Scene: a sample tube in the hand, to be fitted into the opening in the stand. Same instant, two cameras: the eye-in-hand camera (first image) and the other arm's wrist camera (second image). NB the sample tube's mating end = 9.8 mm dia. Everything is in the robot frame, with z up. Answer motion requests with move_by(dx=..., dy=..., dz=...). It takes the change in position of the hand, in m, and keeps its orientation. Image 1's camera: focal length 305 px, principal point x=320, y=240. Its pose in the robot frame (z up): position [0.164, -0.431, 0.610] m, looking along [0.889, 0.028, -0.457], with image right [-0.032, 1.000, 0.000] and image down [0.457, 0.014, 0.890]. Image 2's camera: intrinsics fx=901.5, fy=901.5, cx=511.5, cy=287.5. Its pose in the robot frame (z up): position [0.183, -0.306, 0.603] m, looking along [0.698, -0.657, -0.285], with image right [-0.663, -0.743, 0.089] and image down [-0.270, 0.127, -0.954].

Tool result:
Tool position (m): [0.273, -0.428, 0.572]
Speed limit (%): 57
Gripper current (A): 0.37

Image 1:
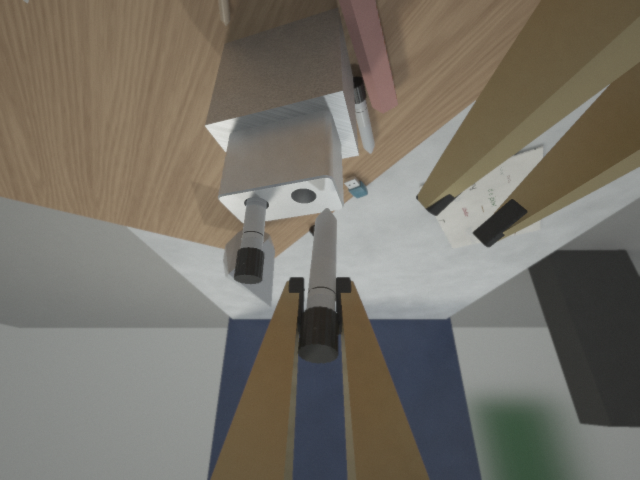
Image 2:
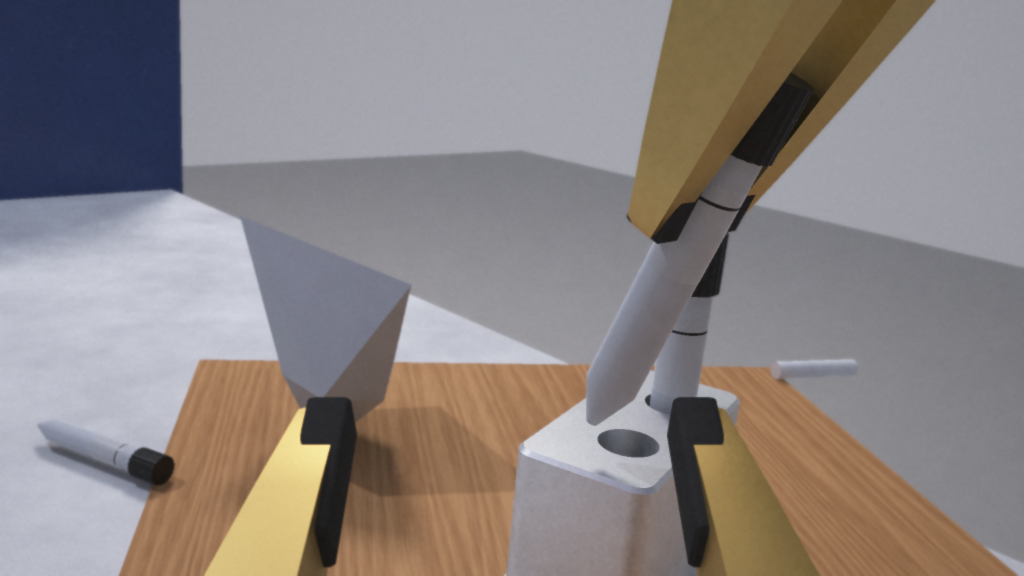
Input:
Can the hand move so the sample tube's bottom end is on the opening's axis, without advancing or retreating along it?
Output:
move_by(dx=-0.001, dy=-0.011, dz=0.000)
